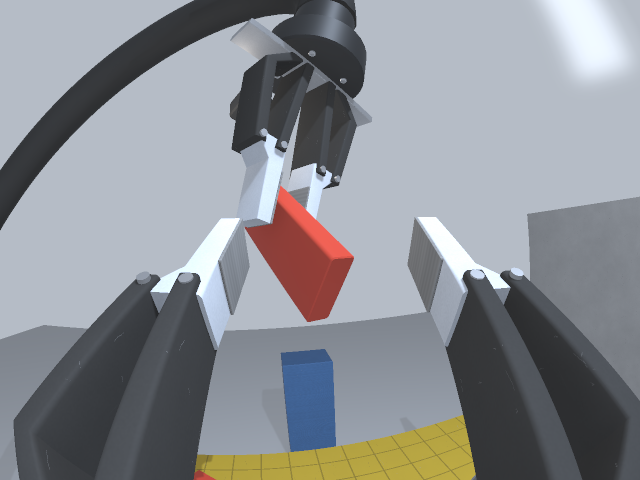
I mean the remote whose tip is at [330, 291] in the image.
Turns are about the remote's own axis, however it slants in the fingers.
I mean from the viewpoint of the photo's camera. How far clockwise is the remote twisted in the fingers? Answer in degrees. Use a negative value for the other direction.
-20
